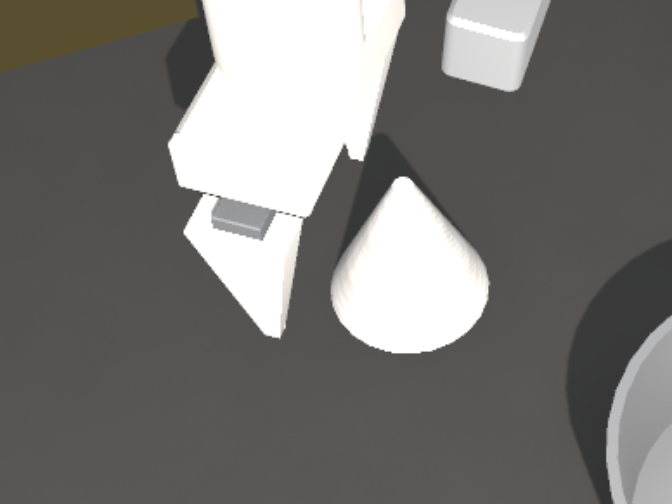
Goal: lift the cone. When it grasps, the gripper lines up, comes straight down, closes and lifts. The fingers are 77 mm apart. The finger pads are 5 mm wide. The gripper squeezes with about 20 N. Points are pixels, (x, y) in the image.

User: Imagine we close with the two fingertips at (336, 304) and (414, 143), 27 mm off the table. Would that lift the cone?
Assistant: No.
